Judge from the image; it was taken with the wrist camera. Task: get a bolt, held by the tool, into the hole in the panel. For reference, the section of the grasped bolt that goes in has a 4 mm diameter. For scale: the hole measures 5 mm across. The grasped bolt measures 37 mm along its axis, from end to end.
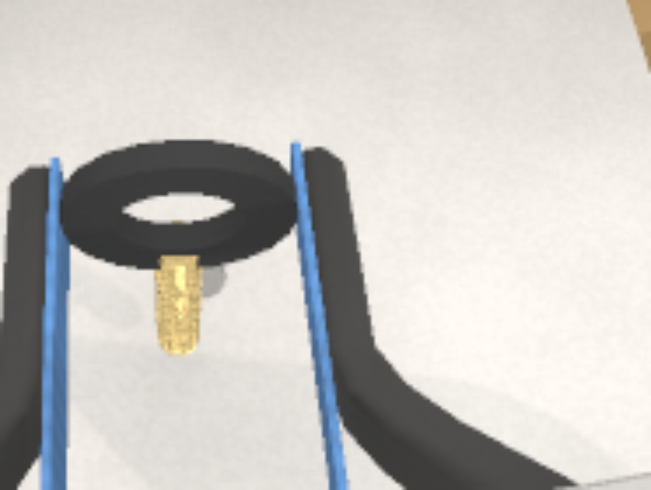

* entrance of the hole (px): [199, 274]
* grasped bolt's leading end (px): [178, 337]
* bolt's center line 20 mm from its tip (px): [178, 252]
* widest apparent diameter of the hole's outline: 51 px
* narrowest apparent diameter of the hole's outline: 45 px
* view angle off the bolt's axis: 20.3 degrees
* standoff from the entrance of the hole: 2.1 mm
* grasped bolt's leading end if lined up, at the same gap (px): [199, 265]
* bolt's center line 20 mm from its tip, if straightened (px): [175, 248]
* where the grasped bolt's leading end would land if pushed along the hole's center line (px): [178, 345]
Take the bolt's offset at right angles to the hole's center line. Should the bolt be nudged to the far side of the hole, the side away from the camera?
Yes
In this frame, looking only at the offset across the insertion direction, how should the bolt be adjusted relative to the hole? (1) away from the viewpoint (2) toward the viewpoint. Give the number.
1
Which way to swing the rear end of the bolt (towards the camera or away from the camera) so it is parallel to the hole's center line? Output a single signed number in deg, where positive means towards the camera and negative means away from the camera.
-1.0
